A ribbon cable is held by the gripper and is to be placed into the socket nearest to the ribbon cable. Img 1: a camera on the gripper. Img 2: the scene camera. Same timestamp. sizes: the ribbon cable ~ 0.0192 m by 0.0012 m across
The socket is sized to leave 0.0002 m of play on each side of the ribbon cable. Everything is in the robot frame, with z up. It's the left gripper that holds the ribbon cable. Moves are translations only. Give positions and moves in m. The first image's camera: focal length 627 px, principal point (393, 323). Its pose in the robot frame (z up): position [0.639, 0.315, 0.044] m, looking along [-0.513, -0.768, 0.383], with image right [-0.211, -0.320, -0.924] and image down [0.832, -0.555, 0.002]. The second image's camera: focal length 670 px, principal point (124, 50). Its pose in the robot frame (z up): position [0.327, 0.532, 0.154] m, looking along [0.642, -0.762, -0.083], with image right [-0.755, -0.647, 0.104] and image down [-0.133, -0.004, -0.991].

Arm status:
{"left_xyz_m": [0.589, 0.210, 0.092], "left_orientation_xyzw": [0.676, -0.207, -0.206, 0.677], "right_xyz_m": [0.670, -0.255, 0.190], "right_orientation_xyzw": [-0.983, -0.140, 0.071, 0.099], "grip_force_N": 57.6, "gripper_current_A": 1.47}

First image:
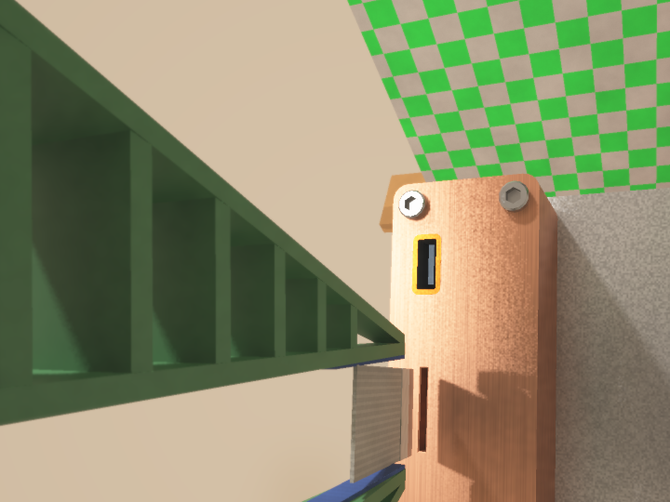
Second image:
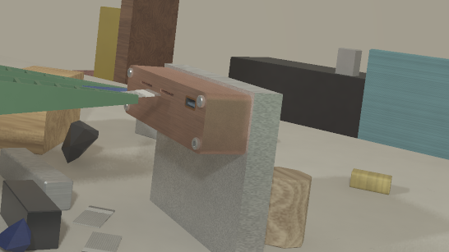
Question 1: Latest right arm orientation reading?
[-0.983, -0.140, 0.071, 0.099]
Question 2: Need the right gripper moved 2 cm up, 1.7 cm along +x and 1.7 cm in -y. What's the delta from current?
[0.017, -0.017, 0.020]
